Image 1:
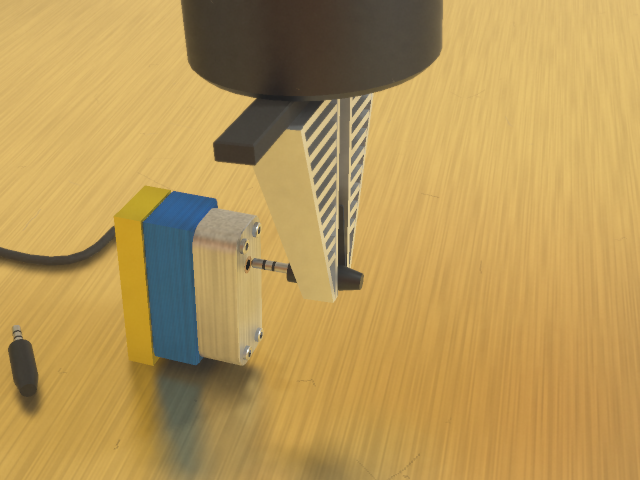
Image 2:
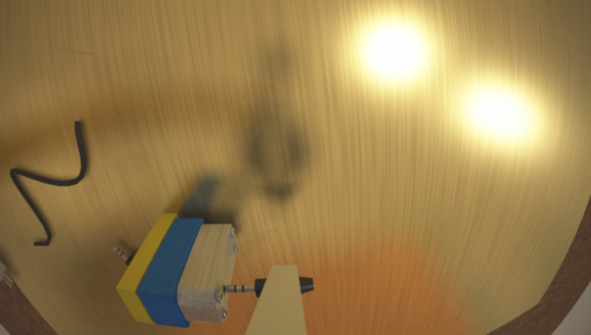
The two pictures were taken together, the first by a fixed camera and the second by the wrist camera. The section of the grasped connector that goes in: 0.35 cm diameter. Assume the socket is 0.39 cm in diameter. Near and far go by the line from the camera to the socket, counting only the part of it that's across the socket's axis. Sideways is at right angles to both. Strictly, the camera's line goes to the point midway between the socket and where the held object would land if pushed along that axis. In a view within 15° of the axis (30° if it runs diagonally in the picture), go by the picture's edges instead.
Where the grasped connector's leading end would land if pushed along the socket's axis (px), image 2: [223, 288]
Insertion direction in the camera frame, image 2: [-1.00, 0.04, -0.05]
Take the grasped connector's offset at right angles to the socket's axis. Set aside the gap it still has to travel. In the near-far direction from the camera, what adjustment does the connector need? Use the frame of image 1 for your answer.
Move it nearer the camera.
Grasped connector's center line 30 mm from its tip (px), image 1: [334, 277]
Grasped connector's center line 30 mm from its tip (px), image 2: [291, 286]
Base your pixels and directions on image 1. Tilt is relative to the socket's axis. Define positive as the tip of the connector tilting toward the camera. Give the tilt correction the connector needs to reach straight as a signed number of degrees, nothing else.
-2
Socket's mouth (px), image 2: [224, 289]
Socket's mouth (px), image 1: [247, 264]
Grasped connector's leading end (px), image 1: [252, 262]
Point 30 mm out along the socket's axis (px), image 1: [329, 280]
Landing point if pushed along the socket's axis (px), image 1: [249, 261]
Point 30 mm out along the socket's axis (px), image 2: [289, 288]
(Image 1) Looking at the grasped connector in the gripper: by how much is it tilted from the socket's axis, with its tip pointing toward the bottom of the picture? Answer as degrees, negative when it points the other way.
+1
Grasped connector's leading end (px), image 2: [225, 288]
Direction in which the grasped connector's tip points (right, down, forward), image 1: [-0.96, -0.16, 0.23]
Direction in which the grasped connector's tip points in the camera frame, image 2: [-1.00, 0.08, -0.04]
